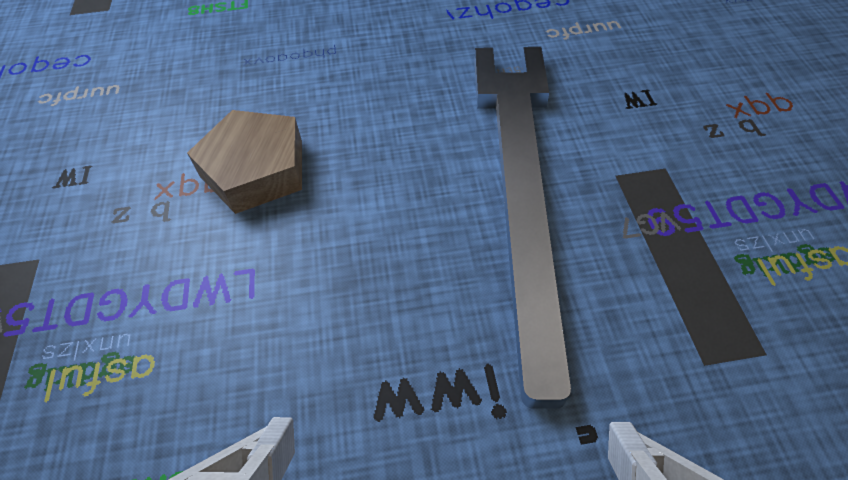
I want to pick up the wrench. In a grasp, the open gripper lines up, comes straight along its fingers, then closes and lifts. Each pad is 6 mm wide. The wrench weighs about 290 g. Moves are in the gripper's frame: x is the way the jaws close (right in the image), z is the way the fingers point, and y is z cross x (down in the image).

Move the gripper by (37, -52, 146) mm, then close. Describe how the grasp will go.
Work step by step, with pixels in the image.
Open fingertips: (452, 174) and (608, 174)
Their height above the table: 9 mm
Way in: clear.
The fingers overlap it by 4 mm from their tips.
Width at the pads: 16 mm
Once gripped, the pads press on it head-on.
Weight: about 290 g
Center of mass: (521, 176)
The pads can hold that.
Answer: It's held firmly, and lifts cleanly.
